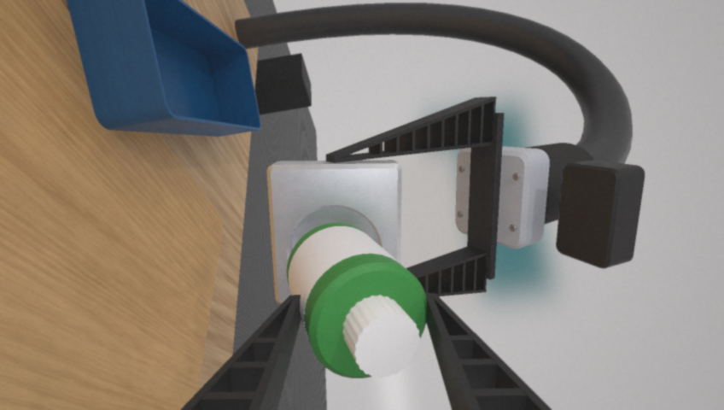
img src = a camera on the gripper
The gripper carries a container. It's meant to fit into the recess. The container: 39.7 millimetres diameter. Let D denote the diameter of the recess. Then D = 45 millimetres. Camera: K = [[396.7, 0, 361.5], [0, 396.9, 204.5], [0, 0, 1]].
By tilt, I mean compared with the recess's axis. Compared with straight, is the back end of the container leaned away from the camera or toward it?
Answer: Toward the camera
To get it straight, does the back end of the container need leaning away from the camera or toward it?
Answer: Away from the camera
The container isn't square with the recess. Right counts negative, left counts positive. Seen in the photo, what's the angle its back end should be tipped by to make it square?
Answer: 18°
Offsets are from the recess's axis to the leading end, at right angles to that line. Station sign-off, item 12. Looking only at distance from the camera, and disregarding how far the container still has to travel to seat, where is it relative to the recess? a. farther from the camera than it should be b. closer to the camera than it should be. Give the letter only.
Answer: b
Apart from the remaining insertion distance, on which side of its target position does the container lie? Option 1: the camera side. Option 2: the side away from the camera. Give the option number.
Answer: 1
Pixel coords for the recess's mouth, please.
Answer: (334, 251)
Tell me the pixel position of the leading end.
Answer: (332, 266)
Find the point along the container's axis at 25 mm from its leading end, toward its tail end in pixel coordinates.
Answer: (349, 290)
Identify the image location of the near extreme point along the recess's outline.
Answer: (342, 208)
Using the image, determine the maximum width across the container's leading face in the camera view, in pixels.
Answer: 84
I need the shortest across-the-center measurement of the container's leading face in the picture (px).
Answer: 75
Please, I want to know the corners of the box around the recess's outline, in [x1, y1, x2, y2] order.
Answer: [289, 207, 379, 292]
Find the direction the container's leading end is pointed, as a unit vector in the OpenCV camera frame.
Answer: [-0.32, -0.22, 0.92]
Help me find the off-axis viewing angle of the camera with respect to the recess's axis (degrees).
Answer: 20
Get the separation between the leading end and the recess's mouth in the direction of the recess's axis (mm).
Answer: 27.2
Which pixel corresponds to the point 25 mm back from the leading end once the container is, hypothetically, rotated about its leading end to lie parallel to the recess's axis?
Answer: (327, 292)
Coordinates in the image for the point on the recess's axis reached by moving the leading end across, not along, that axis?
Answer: (330, 273)
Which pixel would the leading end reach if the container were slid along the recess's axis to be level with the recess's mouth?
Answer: (336, 245)
